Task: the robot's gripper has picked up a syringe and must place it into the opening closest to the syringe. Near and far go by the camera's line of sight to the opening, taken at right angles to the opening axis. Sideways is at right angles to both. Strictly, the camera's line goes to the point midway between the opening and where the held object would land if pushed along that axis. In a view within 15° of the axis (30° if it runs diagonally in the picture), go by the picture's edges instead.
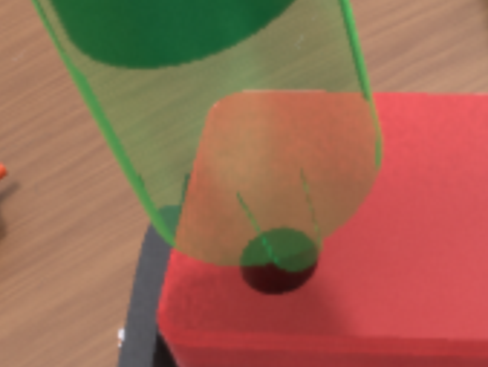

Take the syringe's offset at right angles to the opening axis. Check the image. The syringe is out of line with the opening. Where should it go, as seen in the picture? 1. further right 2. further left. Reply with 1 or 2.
2
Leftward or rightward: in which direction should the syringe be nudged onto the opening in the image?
Leftward
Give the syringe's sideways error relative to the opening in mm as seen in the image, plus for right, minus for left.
+1.8 mm
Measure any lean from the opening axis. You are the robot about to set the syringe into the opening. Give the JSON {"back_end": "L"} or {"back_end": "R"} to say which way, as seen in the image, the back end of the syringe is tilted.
{"back_end": "L"}
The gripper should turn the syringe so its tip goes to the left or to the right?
So the tip goes to the left.
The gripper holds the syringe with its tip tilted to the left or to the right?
The tip is tilted to the right.
